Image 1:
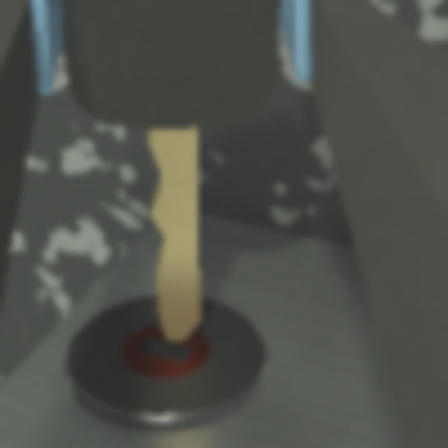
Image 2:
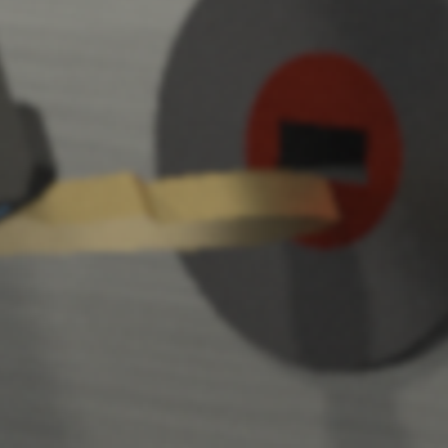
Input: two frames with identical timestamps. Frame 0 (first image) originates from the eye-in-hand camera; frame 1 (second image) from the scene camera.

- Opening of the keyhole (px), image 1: (165, 350)
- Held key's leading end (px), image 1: (175, 334)
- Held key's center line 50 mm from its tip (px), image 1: (171, 9)
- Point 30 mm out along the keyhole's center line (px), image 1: (159, 156)
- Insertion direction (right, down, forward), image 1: [0.01, 0.95, 0.32]
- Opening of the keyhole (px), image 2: (323, 150)
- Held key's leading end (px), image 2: (320, 205)
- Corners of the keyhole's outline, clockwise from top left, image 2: (278, 117), (370, 127), (367, 183), (276, 172)
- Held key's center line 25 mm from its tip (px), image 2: (51, 213)
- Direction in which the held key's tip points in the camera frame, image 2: [0.68, 0.00, 0.74]
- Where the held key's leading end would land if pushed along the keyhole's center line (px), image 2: (322, 204)
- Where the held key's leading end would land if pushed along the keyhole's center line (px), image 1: (175, 336)
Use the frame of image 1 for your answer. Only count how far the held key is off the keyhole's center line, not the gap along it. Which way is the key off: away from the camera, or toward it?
away
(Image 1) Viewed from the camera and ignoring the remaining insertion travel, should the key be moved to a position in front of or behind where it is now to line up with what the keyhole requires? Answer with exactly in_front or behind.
in_front
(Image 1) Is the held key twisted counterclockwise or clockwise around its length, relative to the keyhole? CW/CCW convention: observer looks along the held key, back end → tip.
Counterclockwise
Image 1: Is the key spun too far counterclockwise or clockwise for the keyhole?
Counterclockwise
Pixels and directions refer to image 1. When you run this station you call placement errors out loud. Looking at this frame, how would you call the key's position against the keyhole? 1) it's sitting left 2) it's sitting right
2
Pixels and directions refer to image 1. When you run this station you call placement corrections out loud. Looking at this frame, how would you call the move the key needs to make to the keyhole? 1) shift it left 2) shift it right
1
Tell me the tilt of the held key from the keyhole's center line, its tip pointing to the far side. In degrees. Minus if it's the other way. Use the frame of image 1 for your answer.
2
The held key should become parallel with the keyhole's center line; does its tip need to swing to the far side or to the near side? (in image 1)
Near side
